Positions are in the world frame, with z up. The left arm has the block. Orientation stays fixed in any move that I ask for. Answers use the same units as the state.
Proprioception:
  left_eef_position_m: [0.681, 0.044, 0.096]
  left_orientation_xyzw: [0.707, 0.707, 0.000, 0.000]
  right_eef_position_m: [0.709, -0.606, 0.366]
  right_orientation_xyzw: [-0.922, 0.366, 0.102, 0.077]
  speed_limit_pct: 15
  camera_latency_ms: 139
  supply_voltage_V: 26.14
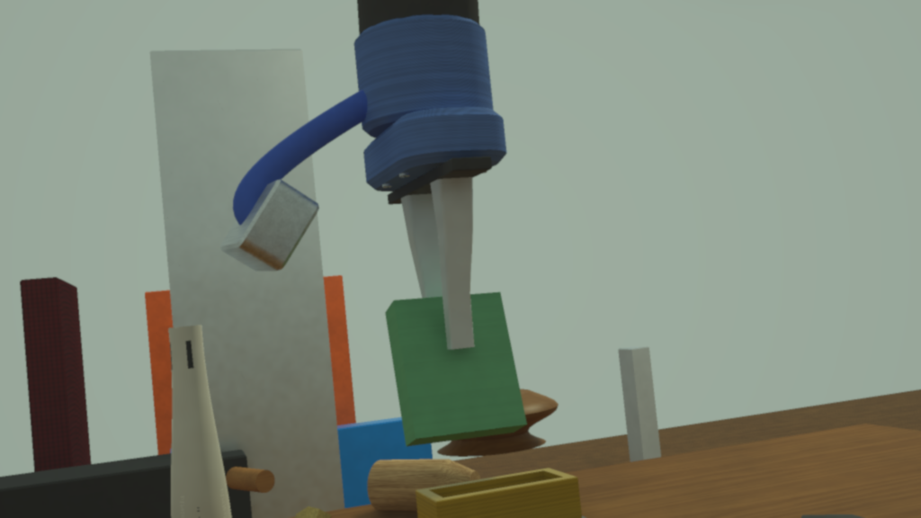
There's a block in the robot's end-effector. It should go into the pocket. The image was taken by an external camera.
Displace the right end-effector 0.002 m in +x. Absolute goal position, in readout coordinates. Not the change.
[0.711, -0.606, 0.366]
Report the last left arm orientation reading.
[0.707, 0.707, 0.000, 0.000]
